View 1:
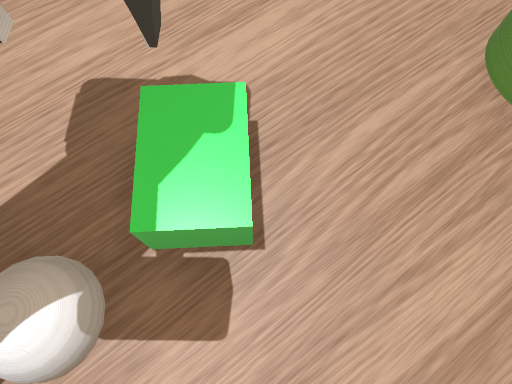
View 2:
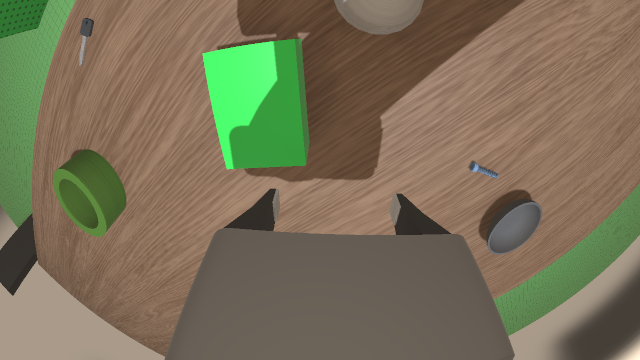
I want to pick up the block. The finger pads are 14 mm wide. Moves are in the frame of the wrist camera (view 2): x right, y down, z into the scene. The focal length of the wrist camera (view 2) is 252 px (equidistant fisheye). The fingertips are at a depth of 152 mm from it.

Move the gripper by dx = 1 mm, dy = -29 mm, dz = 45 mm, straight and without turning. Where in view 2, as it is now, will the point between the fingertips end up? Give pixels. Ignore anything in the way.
(334, 158)

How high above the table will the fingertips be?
22 mm

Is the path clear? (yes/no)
no

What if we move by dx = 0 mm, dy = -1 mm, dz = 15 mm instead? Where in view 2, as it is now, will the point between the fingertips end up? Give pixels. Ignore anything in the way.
(334, 196)

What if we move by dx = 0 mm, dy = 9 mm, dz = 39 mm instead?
(332, 207)
